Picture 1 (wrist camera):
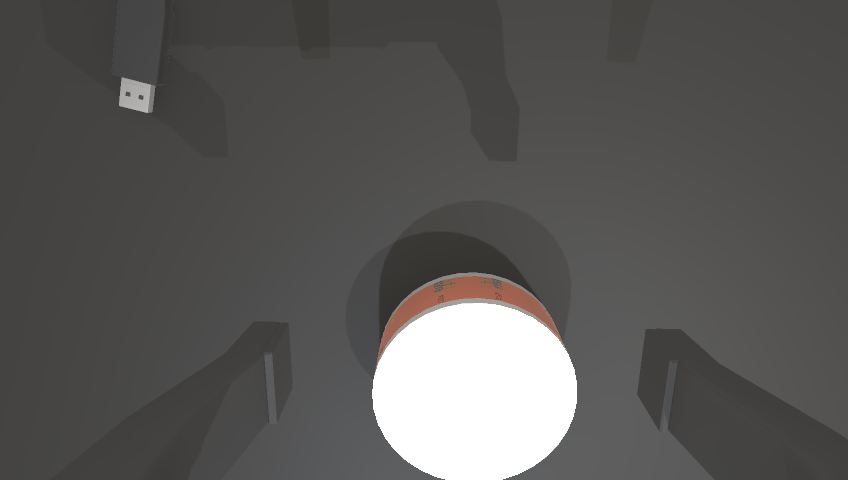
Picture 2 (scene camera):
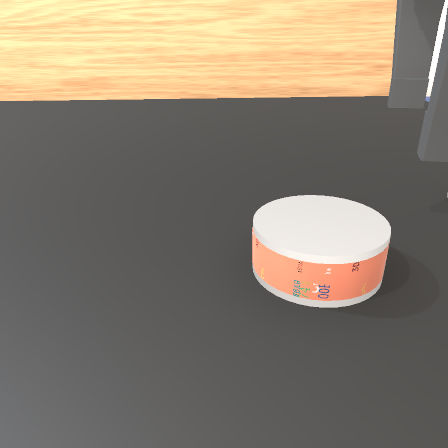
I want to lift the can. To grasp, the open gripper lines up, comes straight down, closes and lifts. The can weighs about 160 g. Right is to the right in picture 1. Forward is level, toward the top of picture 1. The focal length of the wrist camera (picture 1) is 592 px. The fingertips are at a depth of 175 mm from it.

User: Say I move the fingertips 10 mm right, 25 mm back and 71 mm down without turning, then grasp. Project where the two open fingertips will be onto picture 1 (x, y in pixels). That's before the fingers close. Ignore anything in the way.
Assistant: (356, 327) and (600, 331)

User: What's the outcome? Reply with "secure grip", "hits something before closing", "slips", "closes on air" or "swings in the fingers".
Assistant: secure grip

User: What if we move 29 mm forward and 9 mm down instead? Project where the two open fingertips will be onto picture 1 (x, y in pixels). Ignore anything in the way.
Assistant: (292, 253) and (640, 258)

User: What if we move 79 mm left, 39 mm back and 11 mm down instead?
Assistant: (71, 441) and (377, 447)
